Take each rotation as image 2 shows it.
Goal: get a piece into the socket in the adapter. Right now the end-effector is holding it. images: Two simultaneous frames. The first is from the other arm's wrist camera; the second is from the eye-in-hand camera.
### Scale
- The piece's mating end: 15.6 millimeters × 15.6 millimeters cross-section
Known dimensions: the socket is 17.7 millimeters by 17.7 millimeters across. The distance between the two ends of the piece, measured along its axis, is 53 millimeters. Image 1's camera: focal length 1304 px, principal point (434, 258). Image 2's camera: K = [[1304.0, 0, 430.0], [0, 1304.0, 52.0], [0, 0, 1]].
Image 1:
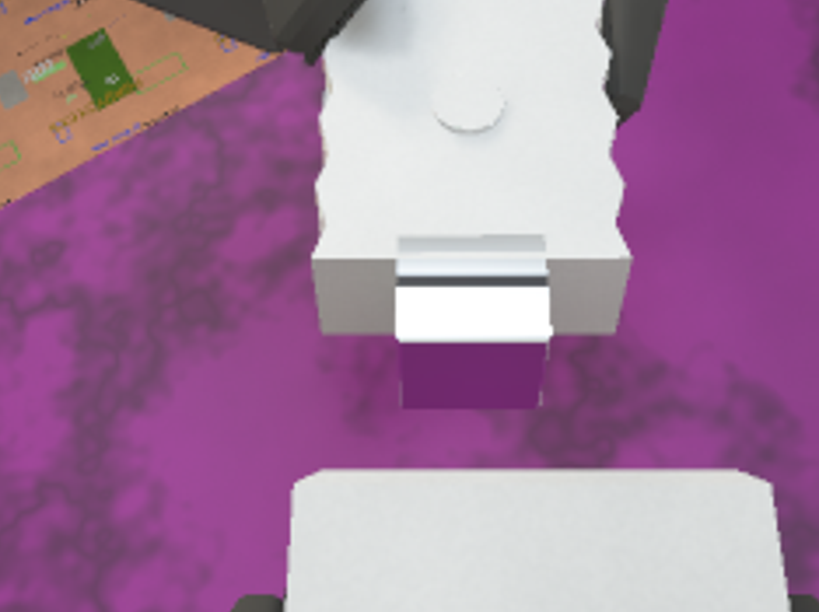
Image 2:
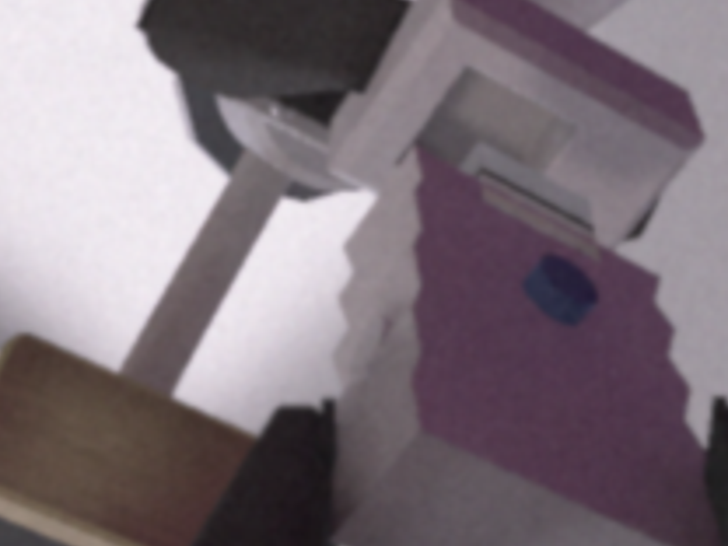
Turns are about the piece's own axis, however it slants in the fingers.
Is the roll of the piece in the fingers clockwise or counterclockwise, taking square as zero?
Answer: clockwise

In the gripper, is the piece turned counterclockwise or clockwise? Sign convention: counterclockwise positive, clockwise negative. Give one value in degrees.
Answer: -32.0

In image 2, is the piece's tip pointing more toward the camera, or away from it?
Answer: away
